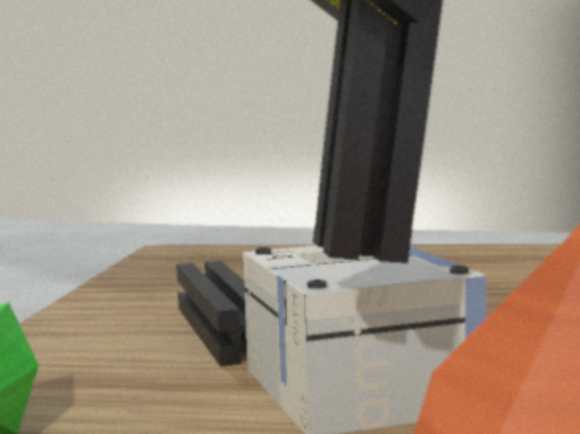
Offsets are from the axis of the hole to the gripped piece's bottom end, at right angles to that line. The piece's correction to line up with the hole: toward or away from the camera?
Away
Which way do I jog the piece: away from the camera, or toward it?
away
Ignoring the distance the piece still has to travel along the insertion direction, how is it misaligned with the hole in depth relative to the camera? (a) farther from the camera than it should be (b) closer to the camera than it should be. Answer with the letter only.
b
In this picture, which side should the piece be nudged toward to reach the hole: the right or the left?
It should be nudged toward the left.
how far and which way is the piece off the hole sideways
6.5 mm right
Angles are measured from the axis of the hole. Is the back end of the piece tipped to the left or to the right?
right
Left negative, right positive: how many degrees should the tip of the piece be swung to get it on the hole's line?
8°
